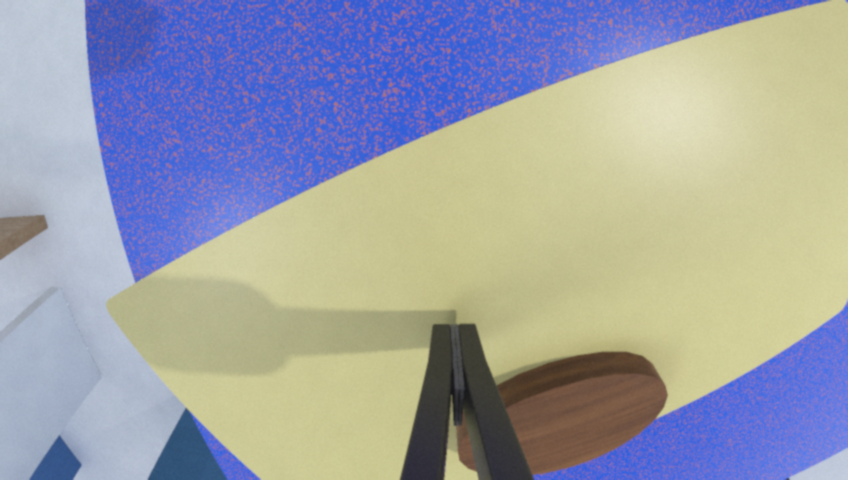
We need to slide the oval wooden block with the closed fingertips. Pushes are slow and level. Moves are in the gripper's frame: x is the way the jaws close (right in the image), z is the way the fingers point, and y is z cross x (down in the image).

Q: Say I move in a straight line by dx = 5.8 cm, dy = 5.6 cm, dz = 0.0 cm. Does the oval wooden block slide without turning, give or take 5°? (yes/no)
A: yes

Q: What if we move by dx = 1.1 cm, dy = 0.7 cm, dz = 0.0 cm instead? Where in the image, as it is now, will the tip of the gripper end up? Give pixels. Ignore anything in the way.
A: (477, 353)

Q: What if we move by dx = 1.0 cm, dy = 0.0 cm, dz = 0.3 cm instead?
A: (474, 337)
